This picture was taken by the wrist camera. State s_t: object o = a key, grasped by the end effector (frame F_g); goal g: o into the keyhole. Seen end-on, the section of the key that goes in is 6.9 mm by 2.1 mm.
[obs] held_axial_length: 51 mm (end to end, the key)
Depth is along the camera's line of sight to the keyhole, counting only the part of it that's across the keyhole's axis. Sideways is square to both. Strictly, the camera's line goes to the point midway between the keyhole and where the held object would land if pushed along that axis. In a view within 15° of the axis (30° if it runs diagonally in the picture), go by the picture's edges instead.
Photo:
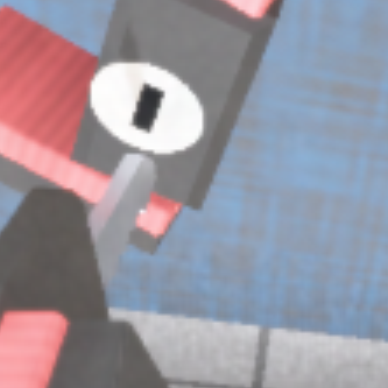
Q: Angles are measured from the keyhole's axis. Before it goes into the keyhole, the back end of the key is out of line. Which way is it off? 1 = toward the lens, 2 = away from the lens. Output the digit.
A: 1
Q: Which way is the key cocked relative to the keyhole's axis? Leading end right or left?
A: Right
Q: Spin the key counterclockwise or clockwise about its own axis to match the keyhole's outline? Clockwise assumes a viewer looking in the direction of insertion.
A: Clockwise
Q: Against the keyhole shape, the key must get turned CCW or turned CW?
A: CW
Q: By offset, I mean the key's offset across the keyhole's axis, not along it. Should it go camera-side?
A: Yes.
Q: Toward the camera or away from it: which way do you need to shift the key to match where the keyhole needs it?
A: Toward
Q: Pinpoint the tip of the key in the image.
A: [146, 168]
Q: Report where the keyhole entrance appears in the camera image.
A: [147, 108]
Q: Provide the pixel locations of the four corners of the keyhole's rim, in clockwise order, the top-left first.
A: [143, 81], [165, 90], [150, 134], [129, 125]
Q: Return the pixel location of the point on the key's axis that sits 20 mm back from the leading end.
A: [98, 255]
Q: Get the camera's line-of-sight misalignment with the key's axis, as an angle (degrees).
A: 33
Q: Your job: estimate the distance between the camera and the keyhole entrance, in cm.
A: 16.8 cm
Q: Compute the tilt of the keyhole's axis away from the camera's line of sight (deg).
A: 41
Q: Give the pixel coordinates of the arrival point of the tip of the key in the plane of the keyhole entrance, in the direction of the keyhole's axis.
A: [154, 147]
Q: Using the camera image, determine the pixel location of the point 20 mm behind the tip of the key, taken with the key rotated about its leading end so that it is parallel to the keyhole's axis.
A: [102, 281]
